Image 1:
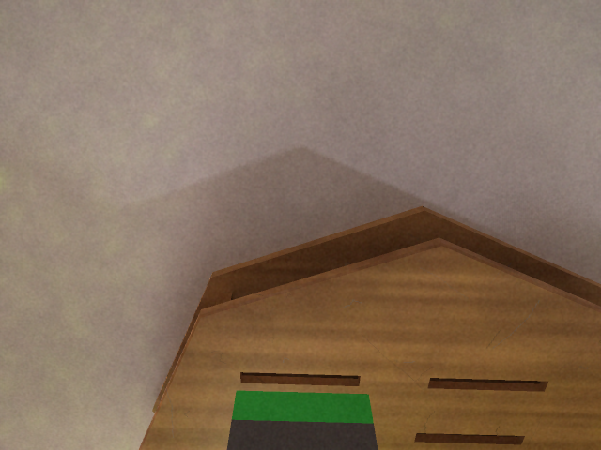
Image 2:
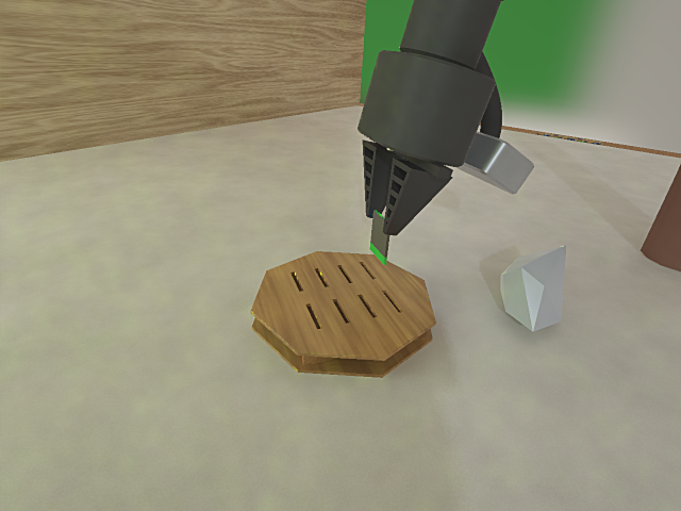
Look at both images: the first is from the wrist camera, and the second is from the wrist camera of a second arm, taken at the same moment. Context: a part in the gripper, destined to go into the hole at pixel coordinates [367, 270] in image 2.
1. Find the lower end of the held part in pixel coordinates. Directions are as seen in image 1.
[302, 395]
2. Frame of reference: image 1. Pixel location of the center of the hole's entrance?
[300, 379]
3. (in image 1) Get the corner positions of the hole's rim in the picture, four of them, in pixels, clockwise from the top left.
[240, 372], [360, 375], [359, 386], [240, 383]
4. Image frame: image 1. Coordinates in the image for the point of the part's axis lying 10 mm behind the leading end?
[302, 445]
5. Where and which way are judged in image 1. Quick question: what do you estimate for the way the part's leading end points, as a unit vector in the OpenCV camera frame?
[0.00, -0.48, 0.88]
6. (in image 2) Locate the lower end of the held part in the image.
[377, 256]
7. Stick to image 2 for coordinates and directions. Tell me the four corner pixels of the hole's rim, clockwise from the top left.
[359, 262], [362, 261], [376, 278], [372, 279]
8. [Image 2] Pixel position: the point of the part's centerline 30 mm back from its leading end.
[381, 219]
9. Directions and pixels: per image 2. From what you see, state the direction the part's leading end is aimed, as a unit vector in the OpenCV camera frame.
[-0.05, 0.87, 0.49]
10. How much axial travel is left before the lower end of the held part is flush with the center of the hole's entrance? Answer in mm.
10 mm
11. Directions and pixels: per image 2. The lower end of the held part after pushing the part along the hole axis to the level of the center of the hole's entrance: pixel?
[376, 268]
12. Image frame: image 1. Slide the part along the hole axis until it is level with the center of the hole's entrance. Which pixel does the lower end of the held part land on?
[302, 354]
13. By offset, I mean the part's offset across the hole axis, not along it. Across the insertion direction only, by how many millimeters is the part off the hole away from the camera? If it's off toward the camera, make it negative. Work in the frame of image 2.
+3 mm
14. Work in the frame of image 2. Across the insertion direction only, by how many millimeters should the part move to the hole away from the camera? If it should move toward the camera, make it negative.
-3 mm
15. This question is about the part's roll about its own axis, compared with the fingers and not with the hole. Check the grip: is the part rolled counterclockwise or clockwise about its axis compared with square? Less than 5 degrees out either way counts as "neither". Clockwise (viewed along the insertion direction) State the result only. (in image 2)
neither
